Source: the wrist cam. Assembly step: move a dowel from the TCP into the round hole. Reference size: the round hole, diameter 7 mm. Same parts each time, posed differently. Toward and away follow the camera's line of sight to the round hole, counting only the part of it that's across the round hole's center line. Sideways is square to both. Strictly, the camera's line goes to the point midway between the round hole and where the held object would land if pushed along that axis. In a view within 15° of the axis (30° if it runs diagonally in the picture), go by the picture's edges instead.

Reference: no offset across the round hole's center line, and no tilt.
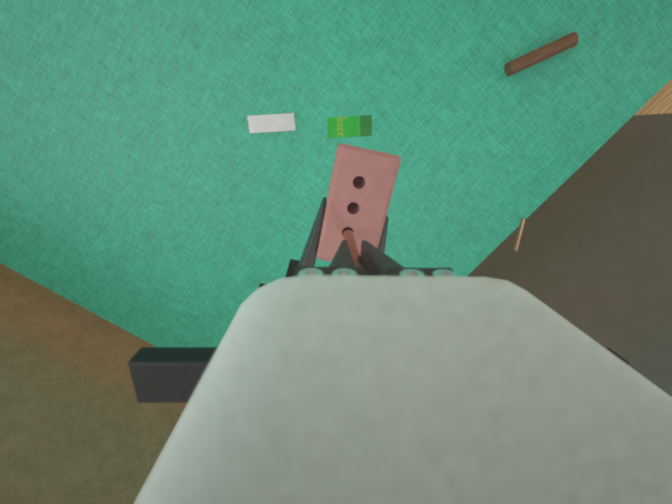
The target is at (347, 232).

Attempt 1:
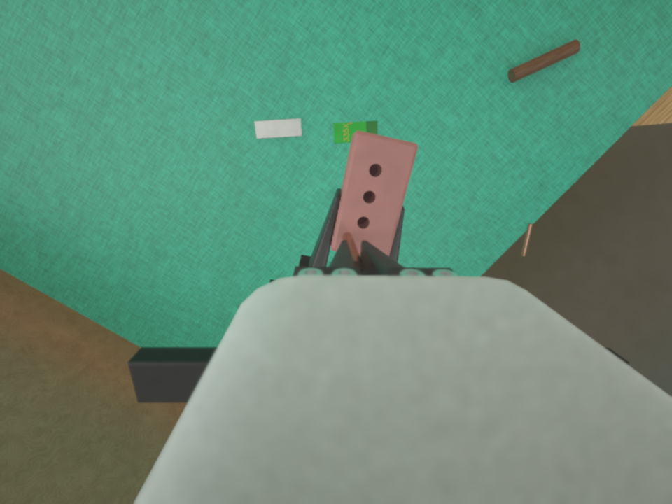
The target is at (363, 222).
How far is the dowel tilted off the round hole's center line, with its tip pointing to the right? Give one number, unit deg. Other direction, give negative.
-1

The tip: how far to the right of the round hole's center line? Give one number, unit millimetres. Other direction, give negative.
-9

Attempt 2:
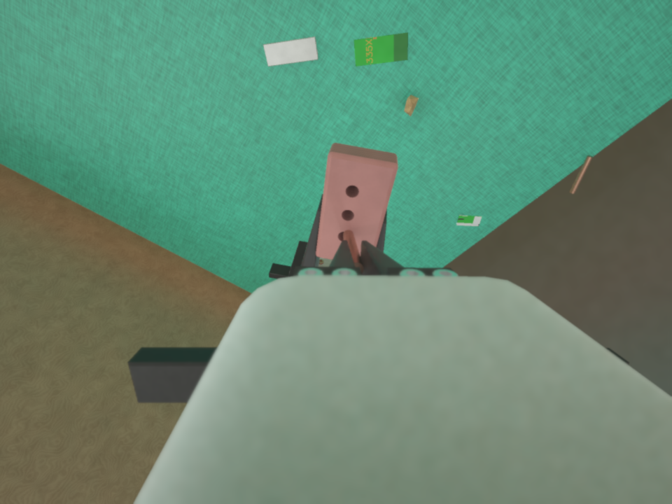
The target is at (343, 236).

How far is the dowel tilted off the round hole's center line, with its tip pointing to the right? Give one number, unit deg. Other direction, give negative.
-6

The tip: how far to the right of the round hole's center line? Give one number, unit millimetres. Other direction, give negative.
2

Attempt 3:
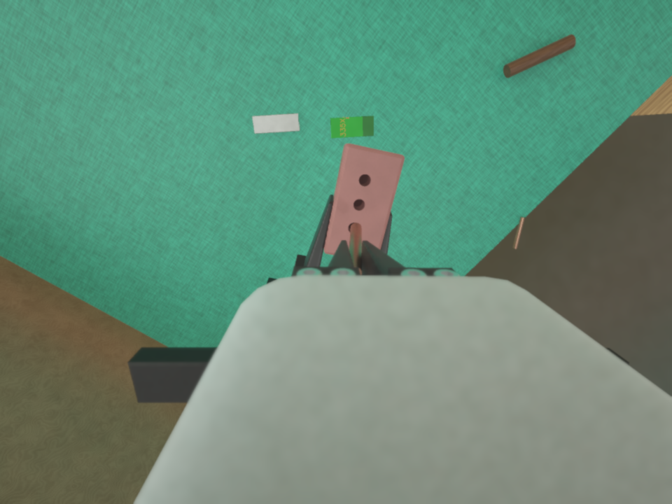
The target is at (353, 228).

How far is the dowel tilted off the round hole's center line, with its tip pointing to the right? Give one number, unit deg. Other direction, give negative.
8

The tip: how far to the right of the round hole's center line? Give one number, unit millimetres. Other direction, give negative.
1

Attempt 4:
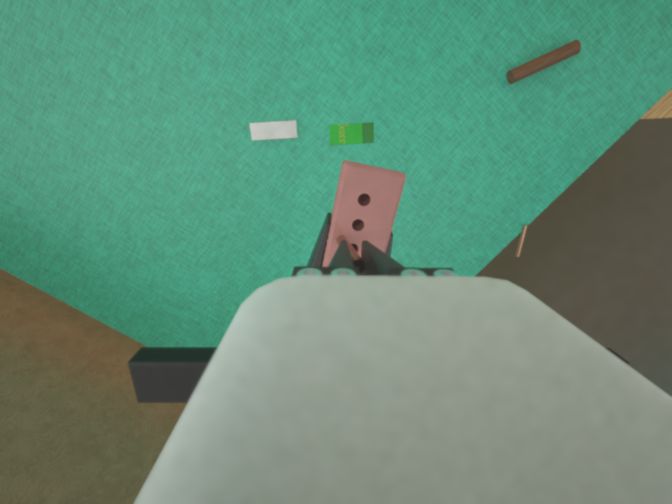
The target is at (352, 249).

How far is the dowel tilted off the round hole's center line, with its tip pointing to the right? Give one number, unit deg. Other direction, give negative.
-6

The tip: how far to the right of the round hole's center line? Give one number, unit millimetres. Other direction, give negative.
-5

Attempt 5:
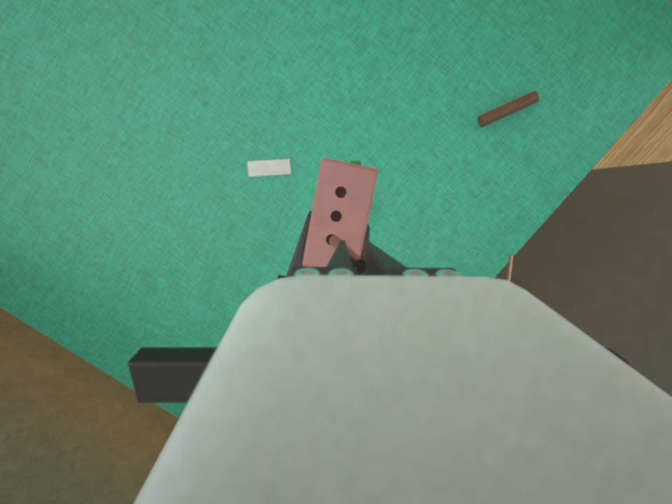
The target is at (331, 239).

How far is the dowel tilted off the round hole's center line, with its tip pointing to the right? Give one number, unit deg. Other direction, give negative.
-10

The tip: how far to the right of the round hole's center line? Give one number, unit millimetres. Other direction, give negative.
2

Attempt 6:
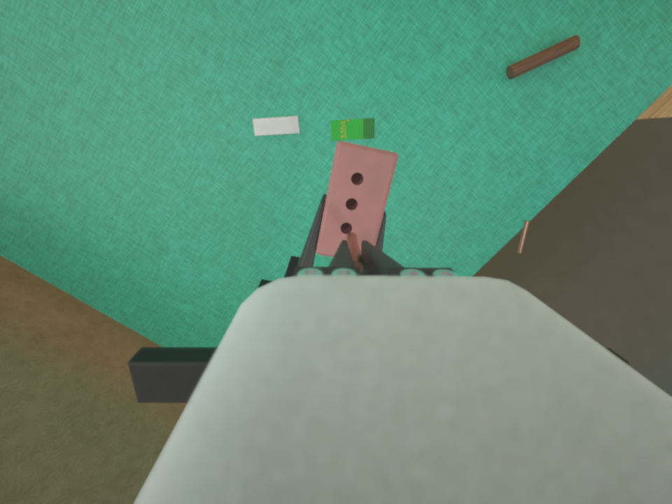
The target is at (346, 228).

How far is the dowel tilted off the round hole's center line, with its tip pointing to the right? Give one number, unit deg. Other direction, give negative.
2

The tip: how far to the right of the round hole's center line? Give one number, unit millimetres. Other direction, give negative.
3

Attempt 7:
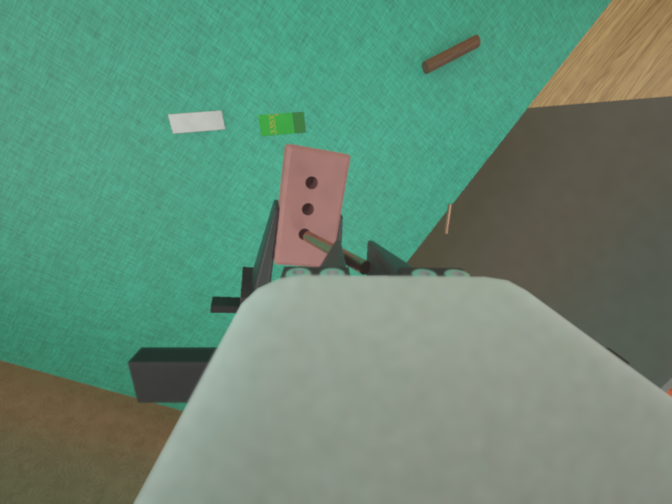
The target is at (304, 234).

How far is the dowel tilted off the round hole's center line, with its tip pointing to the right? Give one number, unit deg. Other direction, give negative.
-16

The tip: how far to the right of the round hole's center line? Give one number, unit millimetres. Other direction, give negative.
1
